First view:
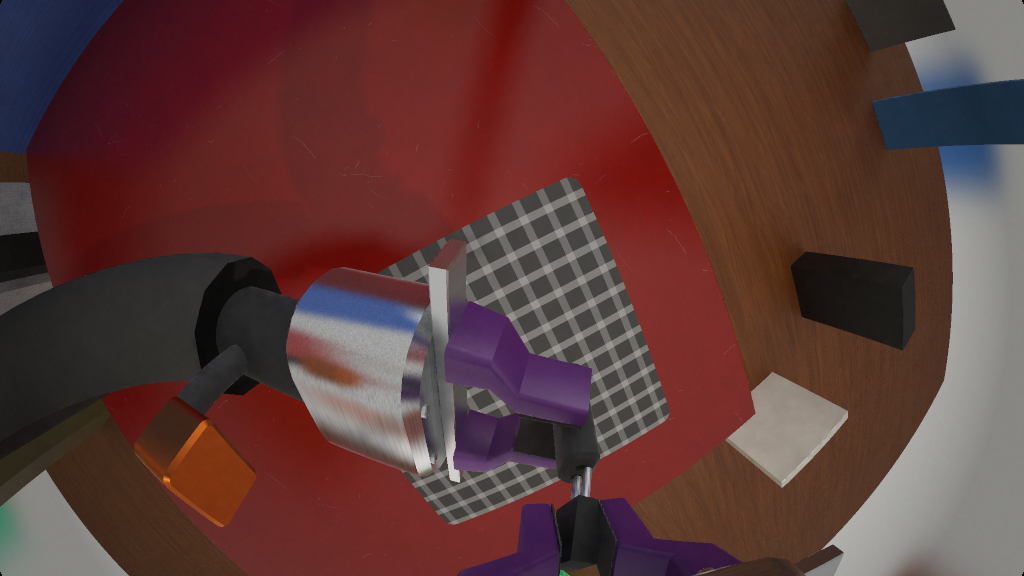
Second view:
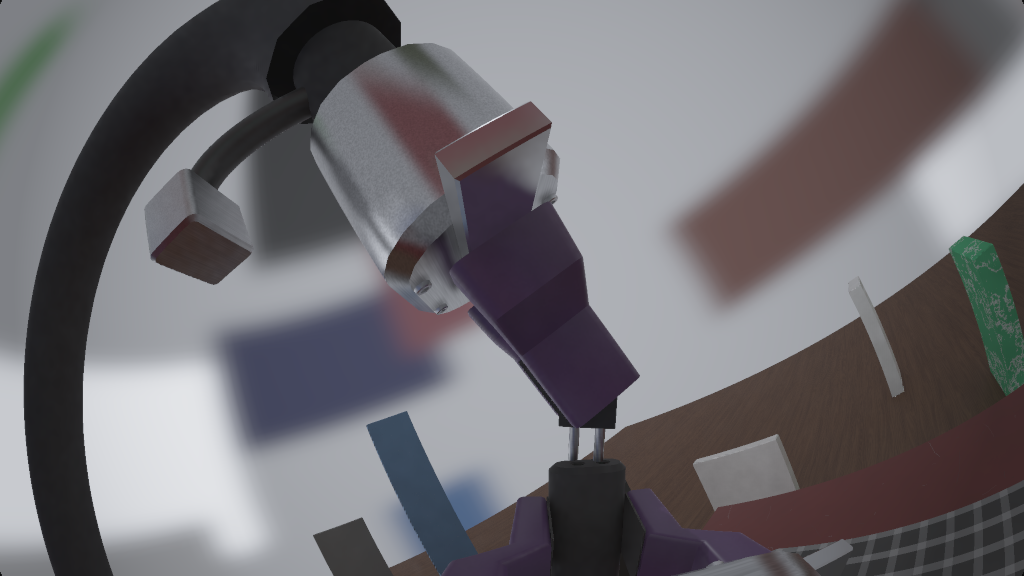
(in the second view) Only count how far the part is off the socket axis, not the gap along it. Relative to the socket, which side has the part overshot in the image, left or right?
Left
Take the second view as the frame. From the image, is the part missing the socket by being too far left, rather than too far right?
Yes
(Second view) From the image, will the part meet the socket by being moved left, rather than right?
No
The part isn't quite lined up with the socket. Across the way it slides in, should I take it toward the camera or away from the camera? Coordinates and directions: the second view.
toward
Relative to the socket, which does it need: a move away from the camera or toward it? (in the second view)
toward
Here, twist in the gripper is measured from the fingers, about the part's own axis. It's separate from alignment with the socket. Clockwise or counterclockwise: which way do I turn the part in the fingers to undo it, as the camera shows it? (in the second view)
counterclockwise
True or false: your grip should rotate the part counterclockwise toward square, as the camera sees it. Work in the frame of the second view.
True
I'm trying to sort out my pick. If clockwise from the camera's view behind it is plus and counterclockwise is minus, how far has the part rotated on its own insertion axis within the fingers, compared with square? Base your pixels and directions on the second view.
17.9°
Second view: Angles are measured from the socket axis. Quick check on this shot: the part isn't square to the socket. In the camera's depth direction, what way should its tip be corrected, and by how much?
Toward the camera, 10.9°
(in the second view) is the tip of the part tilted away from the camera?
yes
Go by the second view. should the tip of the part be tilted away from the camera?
no
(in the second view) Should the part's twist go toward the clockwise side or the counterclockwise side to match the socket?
counterclockwise
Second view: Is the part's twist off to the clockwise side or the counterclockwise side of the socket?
clockwise
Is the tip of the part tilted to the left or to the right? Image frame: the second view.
The tip is tilted to the left.
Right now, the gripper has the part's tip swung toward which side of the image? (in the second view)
Left
